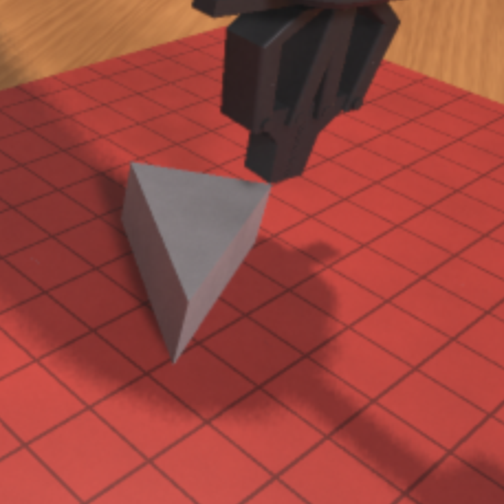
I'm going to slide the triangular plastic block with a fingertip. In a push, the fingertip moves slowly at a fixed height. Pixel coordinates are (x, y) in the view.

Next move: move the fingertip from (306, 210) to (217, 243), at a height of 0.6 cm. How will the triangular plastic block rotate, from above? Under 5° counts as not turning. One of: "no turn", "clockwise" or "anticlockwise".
no turn
